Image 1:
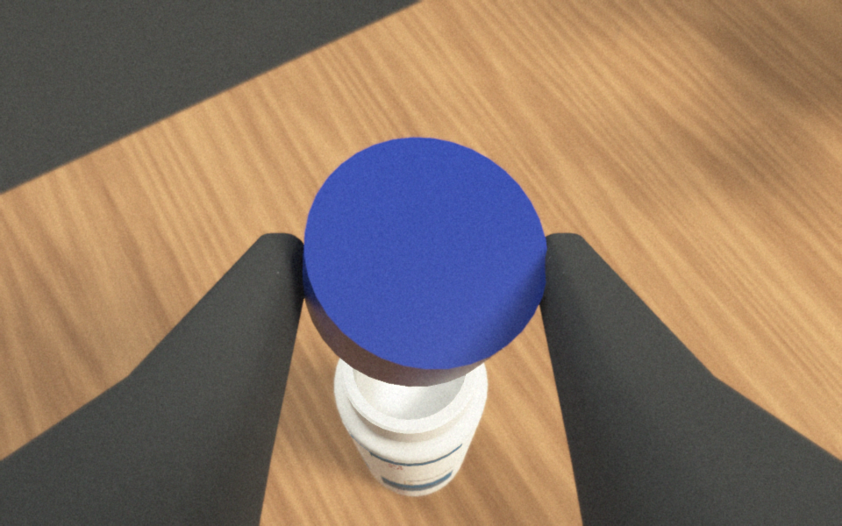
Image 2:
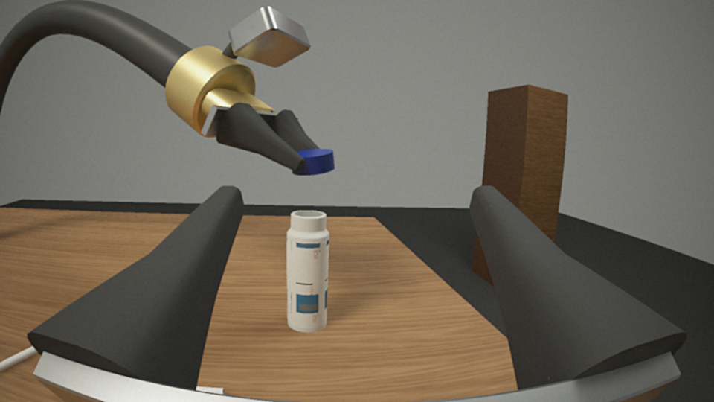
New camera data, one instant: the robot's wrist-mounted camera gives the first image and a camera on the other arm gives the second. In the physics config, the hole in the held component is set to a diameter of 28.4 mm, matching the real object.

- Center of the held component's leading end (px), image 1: (412, 278)
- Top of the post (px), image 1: (409, 362)
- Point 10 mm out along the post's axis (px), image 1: (408, 346)
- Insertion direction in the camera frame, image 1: [0.00, 0.41, 0.91]
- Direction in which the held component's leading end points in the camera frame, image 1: [-0.18, 0.34, 0.92]
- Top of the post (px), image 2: (308, 213)
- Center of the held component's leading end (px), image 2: (313, 170)
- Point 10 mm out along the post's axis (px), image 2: (309, 201)
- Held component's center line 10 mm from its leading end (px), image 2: (312, 157)
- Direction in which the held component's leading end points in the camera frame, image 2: [0.08, 0.95, 0.31]
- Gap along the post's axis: 34.3 mm
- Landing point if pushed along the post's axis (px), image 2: (311, 214)
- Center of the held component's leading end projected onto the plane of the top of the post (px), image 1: (414, 345)
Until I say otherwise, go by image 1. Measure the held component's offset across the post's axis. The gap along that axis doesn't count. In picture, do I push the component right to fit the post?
No
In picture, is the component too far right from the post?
Yes
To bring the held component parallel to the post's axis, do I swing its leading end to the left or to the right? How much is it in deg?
10° right
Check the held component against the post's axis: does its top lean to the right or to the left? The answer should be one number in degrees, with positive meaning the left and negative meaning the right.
-10
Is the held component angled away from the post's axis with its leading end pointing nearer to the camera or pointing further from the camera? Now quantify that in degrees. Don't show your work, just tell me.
5° further
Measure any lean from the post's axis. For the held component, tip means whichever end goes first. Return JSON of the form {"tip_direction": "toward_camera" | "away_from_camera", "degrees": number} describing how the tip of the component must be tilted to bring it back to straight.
{"tip_direction": "toward_camera", "degrees": 5}
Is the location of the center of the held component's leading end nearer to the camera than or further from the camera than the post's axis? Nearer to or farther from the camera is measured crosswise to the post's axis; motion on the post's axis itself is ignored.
Further
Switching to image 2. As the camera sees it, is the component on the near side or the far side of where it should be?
the near side
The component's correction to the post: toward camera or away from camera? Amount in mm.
Away from camera, 2.3 mm.
